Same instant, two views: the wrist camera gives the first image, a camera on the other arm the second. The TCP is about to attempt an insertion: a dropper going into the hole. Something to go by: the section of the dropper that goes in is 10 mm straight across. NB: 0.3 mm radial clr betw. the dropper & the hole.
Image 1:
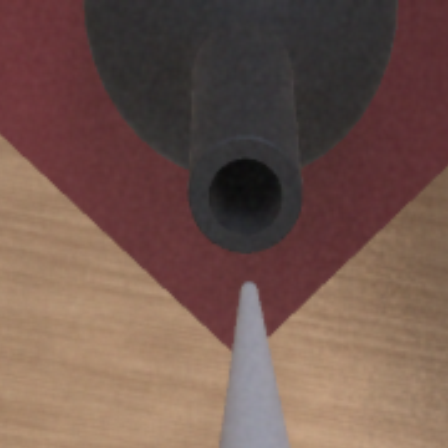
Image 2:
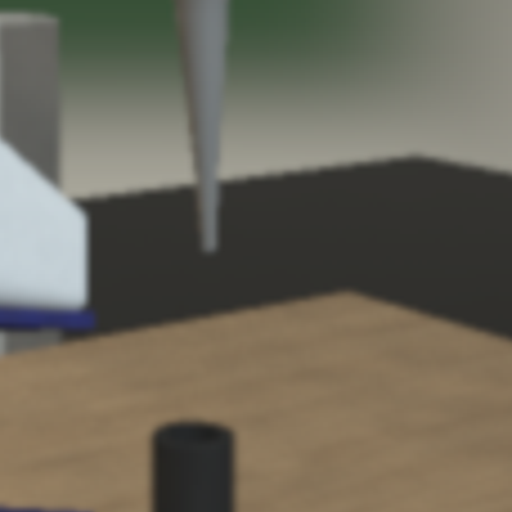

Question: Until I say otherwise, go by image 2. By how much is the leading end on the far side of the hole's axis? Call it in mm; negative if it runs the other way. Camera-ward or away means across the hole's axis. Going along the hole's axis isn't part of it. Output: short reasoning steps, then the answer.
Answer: Image 2: leading end at [208, 250], hole at [193, 433]
Image 1: leading end at [248, 290], hole at [245, 197]
Let g be the gap along the axis, d the offset away from image 2's camera, and s the offset to the right in image 2
s ≈ 2.3 mm
In image 2 it looks 33.6 mm out along the axis: 0.95 g + 0.33 d = 33.6
In image 1 it looks 0.1 mm across the axis (right is positive): -0.76 d - 0.65 s = 0.1
Solving: g = 36.1 mm, d = -2.1 mm
Answer: -2.1
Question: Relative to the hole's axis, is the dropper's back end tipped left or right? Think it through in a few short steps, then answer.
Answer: Leading end at [208, 250]
30 mm back along its center line: [203, 86]
If it were straight, that would be at [211, 87]
The difference has a component of 7.7 px left
At about 5.59 px/mm, that's 7.7 / 5.59 = 1.4 mm
Its back end leans asin(1.4 / 30) = 3° that way, so its leading end points right
Answer: left
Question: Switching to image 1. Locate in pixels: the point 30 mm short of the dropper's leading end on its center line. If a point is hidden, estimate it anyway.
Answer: [253, 425]
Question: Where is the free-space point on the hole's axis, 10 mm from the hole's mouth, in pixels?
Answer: [246, 226]
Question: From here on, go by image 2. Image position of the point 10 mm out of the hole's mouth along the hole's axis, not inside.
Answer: [194, 383]
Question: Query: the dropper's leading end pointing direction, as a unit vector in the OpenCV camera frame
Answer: [0.05, 0.98, 0.22]
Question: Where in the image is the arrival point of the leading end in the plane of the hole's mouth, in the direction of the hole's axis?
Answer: [205, 437]
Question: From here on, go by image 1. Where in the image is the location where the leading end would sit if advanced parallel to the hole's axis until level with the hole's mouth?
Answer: [246, 174]
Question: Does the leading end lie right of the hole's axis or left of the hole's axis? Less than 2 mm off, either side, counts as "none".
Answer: none
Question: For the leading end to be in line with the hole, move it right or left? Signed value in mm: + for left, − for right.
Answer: 0.1
